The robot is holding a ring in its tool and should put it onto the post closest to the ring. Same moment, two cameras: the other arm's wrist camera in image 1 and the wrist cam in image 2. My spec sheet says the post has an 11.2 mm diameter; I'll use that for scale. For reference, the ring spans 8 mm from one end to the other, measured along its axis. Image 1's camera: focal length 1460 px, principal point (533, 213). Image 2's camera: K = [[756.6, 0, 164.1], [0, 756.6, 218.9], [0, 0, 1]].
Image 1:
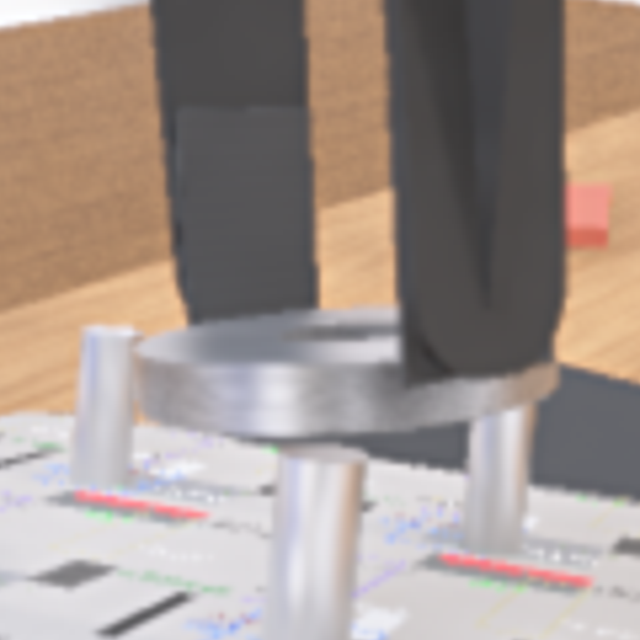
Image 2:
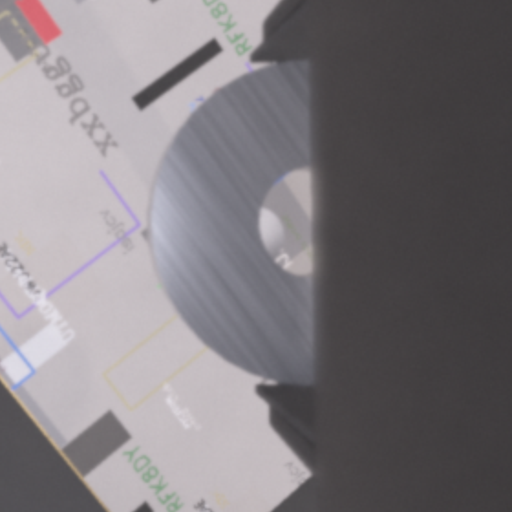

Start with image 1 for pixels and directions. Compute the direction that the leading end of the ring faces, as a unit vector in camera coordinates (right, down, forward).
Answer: [0.04, 1.00, 0.06]
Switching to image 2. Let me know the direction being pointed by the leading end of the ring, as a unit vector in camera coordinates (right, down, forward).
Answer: [-0.13, 0.01, 0.99]
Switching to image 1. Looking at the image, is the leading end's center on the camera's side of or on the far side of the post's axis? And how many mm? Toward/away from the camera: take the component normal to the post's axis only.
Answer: far side, 5 mm
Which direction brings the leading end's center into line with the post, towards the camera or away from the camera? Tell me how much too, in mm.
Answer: towards, 5 mm
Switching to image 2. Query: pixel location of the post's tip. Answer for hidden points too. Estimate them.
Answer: (255, 238)
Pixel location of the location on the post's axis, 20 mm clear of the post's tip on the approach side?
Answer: (303, 247)
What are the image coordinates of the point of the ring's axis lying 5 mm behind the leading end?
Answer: (307, 222)
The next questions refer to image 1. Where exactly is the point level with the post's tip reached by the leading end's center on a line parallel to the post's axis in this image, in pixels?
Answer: (346, 446)
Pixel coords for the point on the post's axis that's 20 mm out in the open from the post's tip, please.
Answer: (338, 293)
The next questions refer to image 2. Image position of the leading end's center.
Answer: (298, 222)
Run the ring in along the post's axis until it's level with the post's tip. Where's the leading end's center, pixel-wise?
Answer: (282, 220)
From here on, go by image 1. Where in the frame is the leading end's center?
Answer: (351, 393)
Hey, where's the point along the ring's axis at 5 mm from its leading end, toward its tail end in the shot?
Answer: (350, 354)
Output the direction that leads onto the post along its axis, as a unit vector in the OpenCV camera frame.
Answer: [-0.10, 1.00, 0.02]
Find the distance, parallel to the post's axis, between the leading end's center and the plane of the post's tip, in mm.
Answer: 7 mm
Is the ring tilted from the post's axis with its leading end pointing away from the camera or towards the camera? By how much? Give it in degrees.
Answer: away, 1°
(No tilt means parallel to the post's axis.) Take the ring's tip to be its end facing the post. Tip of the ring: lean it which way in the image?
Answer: Left
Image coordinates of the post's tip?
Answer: (323, 453)
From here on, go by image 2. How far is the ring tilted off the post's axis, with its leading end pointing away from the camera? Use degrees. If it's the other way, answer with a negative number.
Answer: 8
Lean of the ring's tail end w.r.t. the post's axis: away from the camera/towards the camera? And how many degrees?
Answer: towards, 8°
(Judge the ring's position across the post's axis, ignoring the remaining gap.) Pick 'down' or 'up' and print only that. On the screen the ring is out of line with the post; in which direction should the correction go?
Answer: down
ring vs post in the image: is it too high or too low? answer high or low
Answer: high
